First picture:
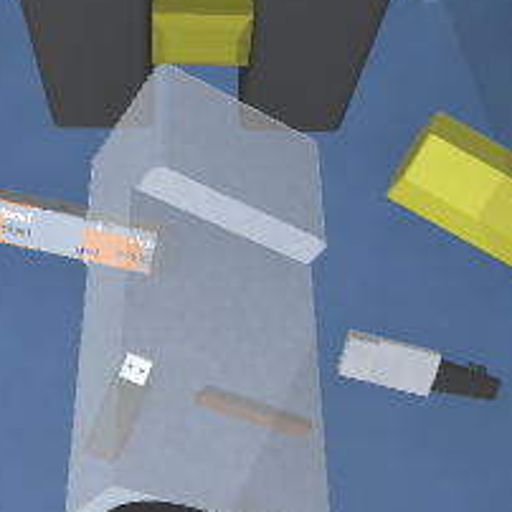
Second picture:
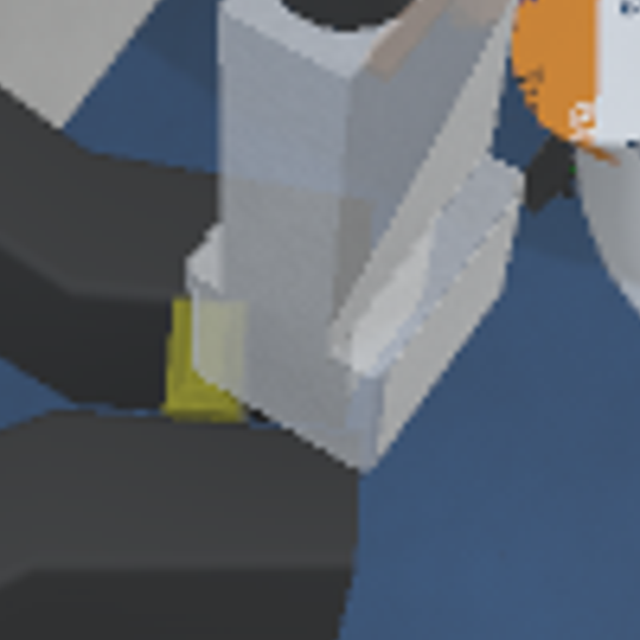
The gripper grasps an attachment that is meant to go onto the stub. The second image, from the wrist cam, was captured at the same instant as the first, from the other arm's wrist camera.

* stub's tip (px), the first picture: (201, 49)
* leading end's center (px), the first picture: (202, 152)
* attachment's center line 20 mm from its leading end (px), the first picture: (201, 329)
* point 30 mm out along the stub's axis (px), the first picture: (199, 344)
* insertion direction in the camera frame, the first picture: [0.04, -0.88, 0.47]
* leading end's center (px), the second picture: (349, 327)
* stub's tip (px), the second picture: (206, 344)
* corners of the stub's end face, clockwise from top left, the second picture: (191, 304), (227, 306), (221, 385), (183, 383)
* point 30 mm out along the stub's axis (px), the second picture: (198, 48)
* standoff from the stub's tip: 2.2 mm
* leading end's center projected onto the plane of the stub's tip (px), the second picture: (347, 345)
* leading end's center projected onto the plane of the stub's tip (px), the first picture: (202, 135)
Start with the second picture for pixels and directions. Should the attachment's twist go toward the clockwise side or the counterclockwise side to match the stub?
counterclockwise
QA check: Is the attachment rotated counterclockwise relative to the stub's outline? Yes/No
No
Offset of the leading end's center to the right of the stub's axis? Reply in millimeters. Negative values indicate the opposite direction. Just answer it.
9.2
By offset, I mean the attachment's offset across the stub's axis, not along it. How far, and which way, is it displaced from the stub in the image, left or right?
9.2 mm right
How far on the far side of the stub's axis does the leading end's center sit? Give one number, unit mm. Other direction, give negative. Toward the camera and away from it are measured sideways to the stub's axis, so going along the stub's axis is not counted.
0.3
